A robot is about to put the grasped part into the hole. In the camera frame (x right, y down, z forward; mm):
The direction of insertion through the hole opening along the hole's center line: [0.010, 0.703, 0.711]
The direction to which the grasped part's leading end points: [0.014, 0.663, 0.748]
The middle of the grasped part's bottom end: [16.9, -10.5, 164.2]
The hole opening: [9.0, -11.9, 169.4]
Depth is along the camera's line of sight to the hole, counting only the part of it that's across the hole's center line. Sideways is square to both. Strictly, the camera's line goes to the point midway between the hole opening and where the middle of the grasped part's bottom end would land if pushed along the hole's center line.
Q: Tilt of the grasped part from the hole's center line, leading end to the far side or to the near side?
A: far side
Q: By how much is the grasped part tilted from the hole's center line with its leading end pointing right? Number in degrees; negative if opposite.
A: 0
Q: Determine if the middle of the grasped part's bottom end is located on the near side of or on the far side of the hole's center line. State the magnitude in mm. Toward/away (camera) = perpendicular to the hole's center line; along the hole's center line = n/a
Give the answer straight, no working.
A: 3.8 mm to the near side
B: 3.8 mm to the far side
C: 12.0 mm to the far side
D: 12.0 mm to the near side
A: A
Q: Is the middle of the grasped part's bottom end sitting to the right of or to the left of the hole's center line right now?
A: right
